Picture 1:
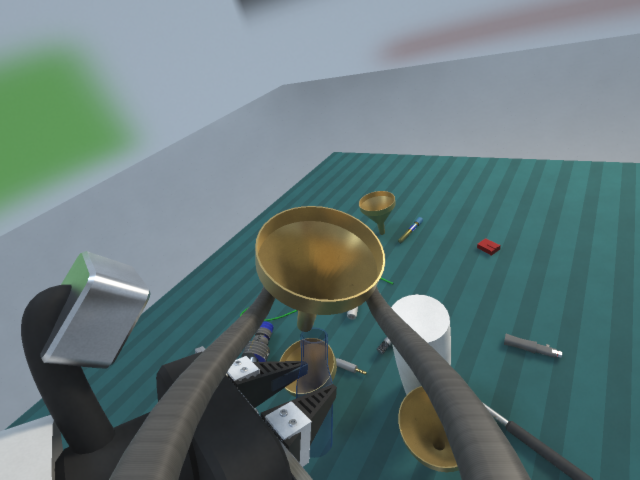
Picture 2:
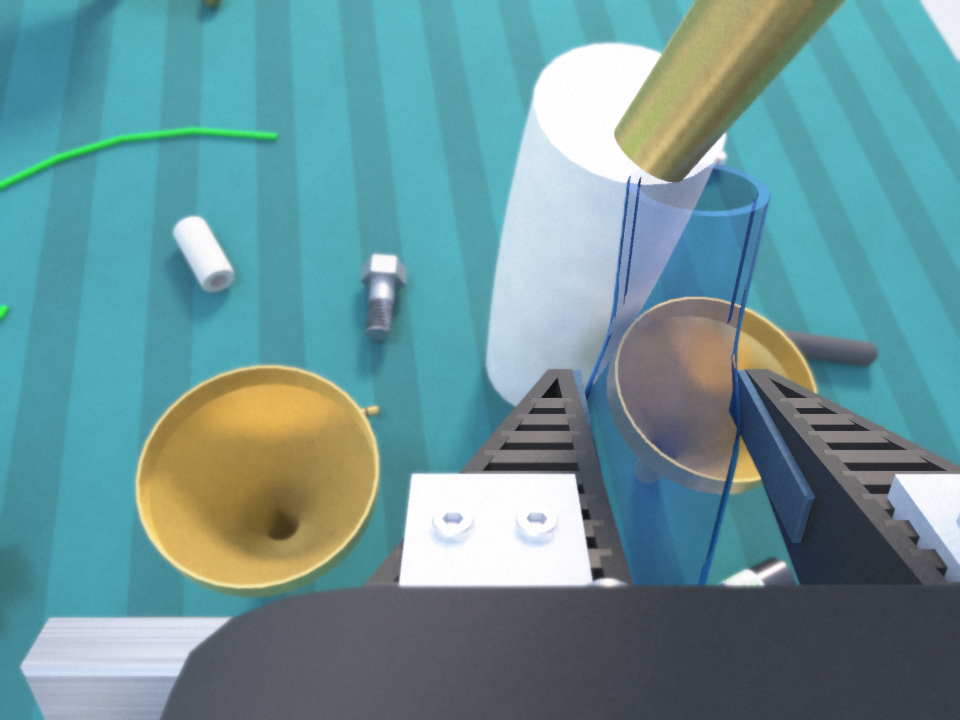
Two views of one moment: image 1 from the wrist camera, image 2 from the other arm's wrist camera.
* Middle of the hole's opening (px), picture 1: (314, 335)
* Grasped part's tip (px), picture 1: (304, 324)
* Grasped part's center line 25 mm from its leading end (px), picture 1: (309, 302)
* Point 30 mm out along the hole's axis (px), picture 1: (314, 291)
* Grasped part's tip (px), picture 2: (649, 152)
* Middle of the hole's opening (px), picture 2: (697, 186)
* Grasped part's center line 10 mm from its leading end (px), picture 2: (704, 81)
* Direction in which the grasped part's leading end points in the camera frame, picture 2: [-0.45, 0.60, 0.66]
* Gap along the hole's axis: 5.0 mm
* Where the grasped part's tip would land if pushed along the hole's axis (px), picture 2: (644, 193)
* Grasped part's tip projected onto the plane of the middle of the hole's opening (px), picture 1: (305, 331)

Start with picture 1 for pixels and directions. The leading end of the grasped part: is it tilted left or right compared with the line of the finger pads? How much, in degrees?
8.3 degrees left

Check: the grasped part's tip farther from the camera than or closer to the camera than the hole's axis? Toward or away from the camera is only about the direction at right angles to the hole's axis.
Farther

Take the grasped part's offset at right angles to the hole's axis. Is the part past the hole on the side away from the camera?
Yes

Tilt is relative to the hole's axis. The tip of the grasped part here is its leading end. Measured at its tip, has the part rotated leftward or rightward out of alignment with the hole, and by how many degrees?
Leftward, 7.2°

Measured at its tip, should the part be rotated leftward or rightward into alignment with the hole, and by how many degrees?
Rightward, 7.2°

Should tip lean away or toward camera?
toward
